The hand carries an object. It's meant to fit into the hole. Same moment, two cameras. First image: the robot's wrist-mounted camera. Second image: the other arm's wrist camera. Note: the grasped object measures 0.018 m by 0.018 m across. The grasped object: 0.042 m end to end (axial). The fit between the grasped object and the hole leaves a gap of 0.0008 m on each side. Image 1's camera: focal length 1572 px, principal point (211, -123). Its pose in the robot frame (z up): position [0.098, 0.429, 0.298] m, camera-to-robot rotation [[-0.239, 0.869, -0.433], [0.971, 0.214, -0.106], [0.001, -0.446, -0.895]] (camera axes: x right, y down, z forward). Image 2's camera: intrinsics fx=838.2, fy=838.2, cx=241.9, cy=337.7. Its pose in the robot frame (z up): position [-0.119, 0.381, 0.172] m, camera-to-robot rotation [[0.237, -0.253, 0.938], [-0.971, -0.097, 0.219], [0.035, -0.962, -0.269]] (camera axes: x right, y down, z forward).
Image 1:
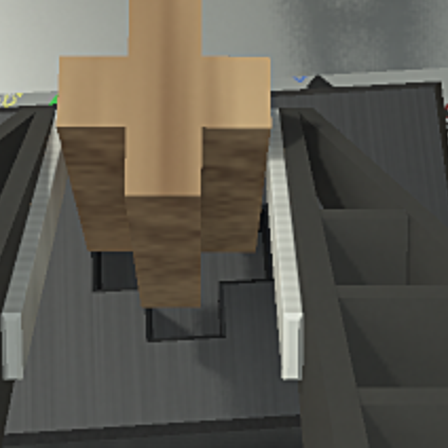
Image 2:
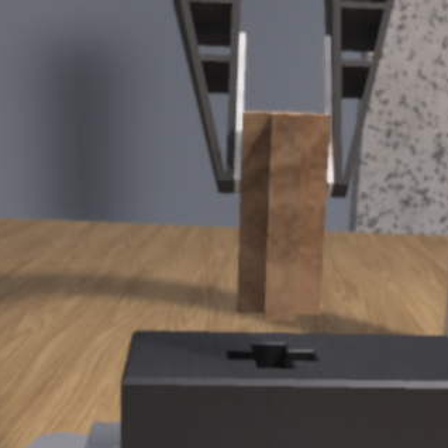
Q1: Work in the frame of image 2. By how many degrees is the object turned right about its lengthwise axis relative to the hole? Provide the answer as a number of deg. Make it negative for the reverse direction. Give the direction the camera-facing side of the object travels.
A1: -3.6
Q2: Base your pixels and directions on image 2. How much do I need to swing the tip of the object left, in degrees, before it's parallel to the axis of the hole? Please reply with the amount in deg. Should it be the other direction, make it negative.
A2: 0.3
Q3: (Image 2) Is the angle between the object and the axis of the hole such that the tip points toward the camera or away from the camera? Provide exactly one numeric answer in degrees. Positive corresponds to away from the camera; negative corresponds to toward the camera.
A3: 0.9
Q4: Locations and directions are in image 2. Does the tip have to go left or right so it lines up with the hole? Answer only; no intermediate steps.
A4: Left
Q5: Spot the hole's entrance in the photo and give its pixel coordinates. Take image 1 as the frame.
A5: (181, 247)
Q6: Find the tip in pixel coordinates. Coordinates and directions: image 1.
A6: (172, 222)
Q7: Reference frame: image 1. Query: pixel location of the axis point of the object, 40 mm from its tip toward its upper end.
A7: (164, 99)
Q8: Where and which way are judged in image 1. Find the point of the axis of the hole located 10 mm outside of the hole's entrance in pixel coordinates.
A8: (180, 226)
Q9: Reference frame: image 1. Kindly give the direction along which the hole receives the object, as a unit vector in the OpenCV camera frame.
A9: [0.00, 0.45, 0.89]
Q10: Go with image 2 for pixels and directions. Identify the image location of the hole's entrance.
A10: (271, 354)
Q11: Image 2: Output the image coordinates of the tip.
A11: (277, 310)
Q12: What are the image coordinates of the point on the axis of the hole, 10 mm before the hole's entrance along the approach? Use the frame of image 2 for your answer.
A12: (273, 311)
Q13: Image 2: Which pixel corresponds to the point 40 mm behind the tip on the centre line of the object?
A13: (285, 123)
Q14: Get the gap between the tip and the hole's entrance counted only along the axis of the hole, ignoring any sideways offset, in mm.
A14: 10.4 mm
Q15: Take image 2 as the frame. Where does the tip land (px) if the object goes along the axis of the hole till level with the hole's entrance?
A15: (275, 355)
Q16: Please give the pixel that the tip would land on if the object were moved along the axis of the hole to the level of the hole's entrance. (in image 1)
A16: (173, 245)
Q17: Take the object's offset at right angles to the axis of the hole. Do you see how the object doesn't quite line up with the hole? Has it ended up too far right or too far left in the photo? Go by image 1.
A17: It's ended up too far left.
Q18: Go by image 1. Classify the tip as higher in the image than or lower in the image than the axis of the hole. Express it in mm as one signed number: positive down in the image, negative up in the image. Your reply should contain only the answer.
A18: -0.2
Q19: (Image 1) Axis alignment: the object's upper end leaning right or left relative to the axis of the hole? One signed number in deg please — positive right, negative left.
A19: 0.3
